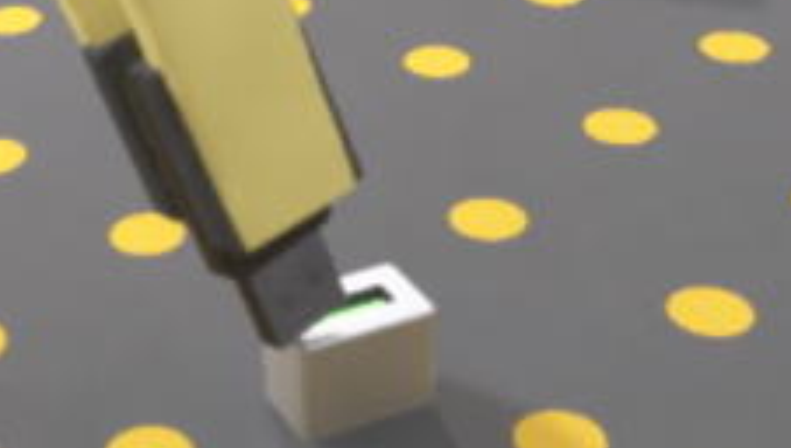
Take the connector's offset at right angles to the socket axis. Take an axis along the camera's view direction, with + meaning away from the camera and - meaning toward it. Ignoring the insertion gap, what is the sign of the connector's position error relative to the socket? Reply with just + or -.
-

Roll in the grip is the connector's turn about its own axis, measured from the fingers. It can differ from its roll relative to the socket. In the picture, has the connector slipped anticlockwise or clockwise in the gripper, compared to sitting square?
anticlockwise

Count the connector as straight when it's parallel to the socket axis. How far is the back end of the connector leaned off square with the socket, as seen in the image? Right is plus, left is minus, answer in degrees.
-21°

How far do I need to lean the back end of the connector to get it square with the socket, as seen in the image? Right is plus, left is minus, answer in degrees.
21°

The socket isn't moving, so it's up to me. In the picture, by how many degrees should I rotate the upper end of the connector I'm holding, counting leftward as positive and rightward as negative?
-21°

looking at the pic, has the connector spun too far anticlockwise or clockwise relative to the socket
anticlockwise

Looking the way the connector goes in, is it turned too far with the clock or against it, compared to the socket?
Against it

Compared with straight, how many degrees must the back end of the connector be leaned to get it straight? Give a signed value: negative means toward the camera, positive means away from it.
-7°

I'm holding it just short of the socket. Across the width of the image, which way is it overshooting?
To the left.
